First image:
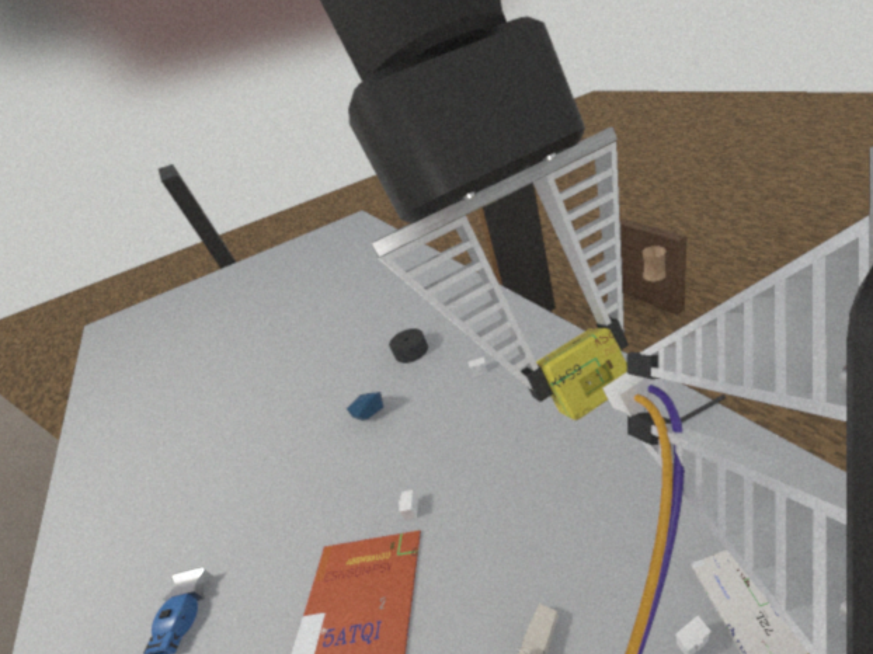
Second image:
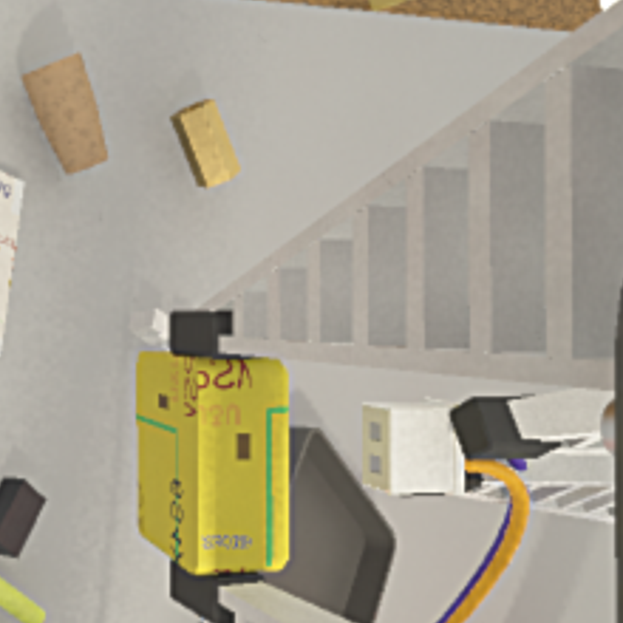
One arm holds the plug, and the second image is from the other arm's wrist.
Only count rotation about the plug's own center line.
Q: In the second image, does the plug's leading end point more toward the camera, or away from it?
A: toward

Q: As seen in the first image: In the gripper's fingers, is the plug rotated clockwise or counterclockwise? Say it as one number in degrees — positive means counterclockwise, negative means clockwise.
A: 29
